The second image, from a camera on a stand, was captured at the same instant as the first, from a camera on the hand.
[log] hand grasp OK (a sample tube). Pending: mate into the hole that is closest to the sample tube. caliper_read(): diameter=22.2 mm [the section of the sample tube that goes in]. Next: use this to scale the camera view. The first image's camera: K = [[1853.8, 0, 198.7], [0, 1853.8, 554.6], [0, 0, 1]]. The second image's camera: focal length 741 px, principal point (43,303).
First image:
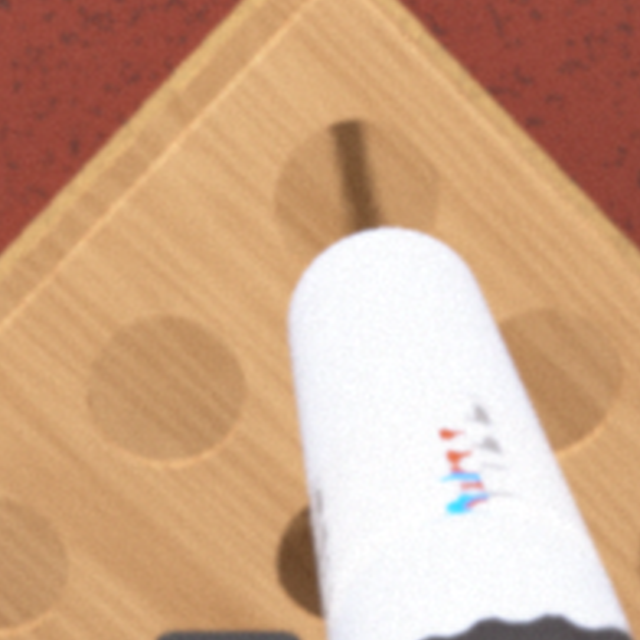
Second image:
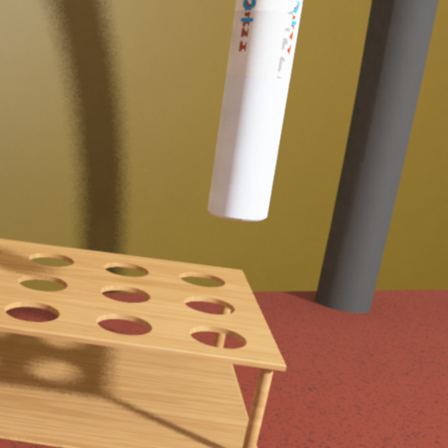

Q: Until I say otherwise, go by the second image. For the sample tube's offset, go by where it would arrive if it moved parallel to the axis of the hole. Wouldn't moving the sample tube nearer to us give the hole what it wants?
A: Yes
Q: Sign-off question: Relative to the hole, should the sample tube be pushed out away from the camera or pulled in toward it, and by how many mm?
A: In toward the camera, 2.0 mm
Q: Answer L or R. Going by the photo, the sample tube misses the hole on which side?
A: L
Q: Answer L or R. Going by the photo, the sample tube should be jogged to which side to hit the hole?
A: R
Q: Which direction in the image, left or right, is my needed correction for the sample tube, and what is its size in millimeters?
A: Right, 2.1 mm
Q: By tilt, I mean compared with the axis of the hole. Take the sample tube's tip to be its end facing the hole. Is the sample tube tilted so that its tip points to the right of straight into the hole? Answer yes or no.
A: yes
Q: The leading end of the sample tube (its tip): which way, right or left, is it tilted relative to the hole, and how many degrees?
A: Right, 2.4°
